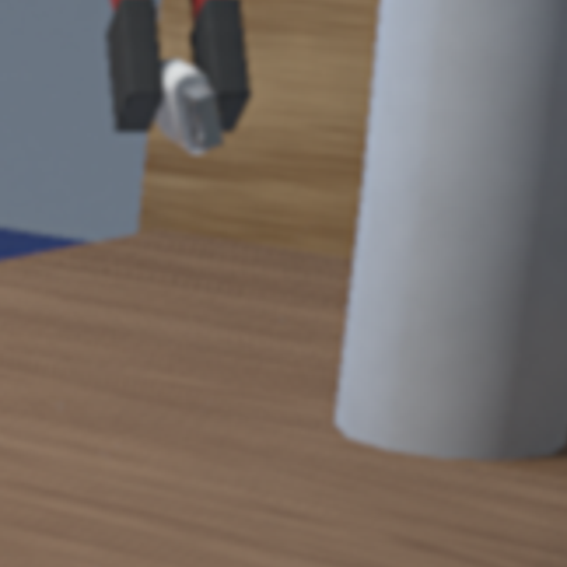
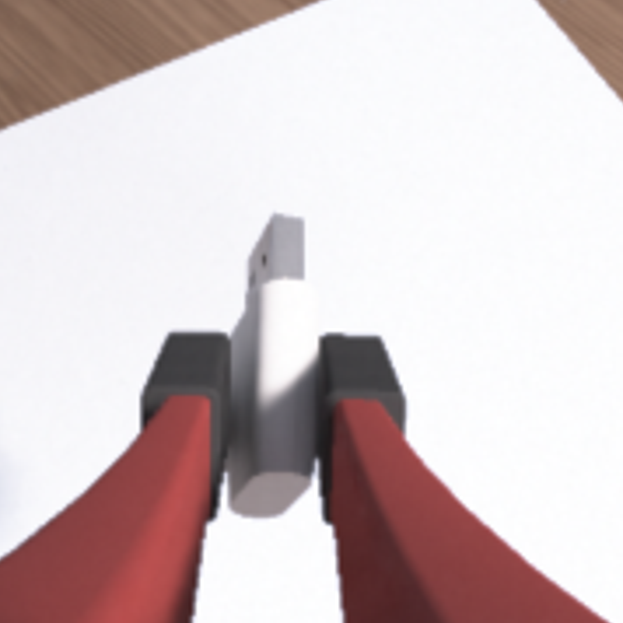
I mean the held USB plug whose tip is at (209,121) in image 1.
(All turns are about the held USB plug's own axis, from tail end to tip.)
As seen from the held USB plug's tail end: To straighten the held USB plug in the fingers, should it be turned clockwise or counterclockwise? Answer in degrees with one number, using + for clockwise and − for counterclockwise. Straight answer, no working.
-18

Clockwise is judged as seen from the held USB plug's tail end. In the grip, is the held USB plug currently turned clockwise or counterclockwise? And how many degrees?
18° clockwise

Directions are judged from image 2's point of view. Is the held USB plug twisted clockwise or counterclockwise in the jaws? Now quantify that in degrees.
18° clockwise

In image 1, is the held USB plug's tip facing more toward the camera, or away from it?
Toward
